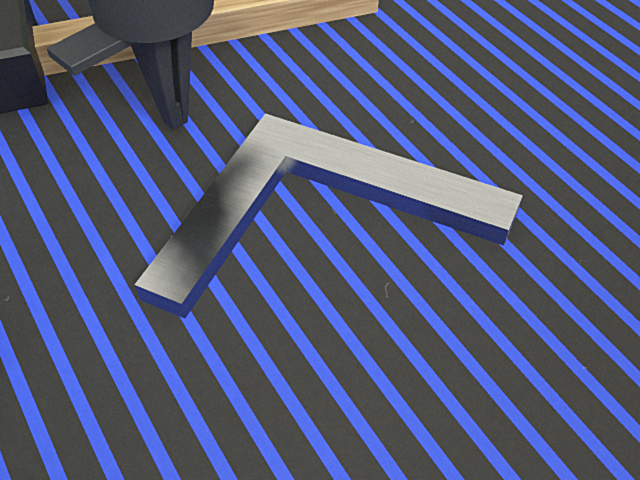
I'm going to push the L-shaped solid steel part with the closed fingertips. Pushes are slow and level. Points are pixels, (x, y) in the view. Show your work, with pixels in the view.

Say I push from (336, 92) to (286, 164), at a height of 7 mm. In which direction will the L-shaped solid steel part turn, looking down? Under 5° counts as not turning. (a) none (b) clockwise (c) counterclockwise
Center of mass: (312, 195)
Looking along the push, its line passes 23 mm right of the center of mass.
Pushing on the right turns it counterclockwise.
Answer: c
